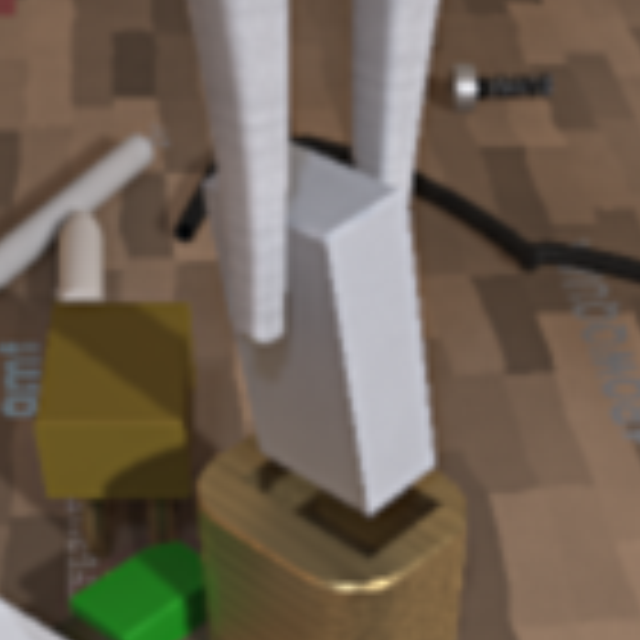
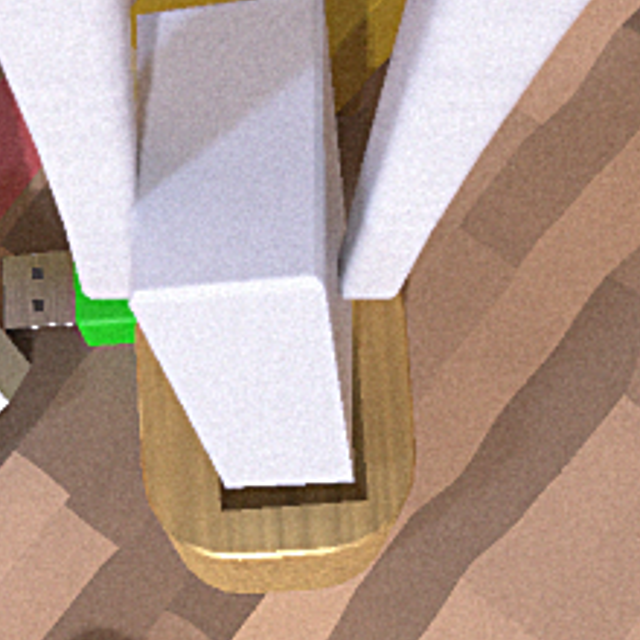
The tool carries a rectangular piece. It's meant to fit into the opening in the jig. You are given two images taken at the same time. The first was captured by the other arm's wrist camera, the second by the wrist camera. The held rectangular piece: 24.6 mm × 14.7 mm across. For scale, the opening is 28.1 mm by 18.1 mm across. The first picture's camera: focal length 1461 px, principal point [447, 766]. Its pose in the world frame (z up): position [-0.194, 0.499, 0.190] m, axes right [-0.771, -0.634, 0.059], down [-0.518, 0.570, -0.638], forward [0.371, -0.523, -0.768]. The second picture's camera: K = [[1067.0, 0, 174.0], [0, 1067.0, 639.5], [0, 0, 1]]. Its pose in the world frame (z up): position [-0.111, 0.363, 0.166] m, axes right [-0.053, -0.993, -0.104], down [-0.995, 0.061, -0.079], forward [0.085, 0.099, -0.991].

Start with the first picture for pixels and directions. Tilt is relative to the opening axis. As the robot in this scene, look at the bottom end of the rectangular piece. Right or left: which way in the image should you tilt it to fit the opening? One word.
left

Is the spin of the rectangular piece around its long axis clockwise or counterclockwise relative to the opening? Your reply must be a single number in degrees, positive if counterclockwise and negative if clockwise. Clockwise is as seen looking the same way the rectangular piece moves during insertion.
-3.3

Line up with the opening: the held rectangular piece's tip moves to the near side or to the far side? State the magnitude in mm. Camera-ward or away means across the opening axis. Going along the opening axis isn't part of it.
0 mm

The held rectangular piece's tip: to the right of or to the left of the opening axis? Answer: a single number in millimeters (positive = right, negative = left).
1

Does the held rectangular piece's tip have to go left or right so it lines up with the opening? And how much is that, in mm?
Left, 1 mm

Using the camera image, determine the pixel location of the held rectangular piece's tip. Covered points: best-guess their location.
[347, 461]

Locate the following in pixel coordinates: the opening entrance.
[341, 491]

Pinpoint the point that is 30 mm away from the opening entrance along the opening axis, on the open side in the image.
[342, 331]

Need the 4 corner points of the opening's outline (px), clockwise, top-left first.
[239, 479], [315, 429], [443, 504], [369, 559]

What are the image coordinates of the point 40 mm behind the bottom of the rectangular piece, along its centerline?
[309, 233]

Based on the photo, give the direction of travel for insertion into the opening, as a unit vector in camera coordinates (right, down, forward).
[-0.06, 0.64, 0.77]

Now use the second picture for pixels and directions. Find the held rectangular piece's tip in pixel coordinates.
[289, 385]

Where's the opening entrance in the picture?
[287, 395]

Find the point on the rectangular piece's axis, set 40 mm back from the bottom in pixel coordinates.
[239, 194]

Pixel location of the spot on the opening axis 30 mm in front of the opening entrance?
[287, 299]

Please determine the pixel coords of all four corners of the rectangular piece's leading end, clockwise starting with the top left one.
[234, 298], [345, 289], [347, 477], [232, 483]

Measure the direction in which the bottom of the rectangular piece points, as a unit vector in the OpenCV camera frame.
[0.21, 0.16, 0.96]

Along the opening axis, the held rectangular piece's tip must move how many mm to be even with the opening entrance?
7 mm

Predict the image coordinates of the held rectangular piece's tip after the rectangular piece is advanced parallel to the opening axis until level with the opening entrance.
[289, 402]

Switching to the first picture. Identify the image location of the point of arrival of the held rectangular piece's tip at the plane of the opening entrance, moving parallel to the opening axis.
[346, 493]

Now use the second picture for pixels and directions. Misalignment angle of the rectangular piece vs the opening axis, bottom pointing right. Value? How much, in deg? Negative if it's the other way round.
6.1

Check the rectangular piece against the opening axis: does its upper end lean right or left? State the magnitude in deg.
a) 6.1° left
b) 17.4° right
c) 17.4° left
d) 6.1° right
a
